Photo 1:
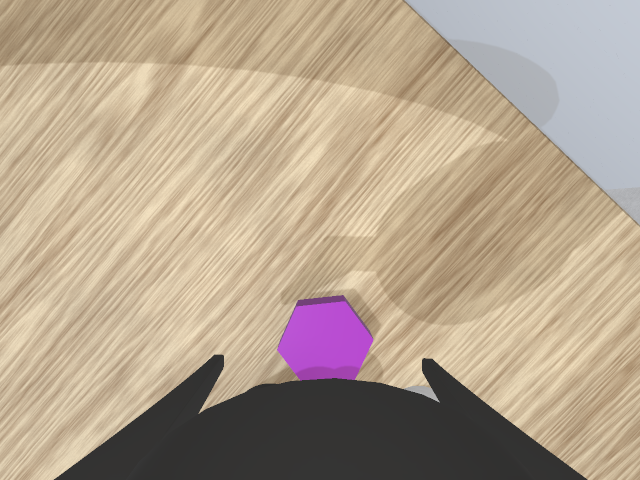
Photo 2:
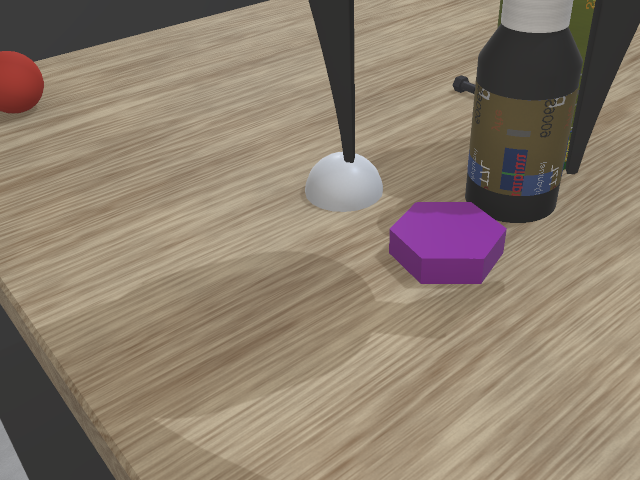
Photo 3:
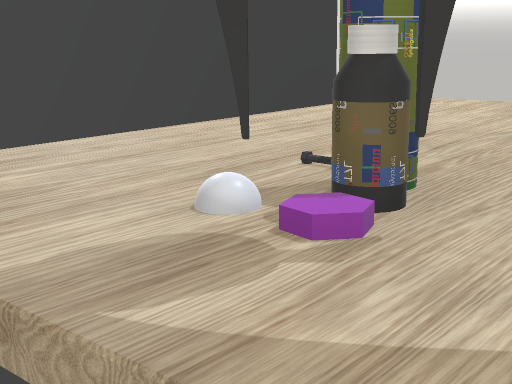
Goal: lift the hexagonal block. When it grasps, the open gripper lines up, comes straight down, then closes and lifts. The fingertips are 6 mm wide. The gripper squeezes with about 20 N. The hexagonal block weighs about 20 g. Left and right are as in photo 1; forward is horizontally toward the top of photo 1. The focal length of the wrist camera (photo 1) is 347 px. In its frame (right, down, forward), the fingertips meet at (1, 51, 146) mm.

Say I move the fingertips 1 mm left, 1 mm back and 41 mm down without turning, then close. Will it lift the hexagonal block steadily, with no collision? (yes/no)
yes
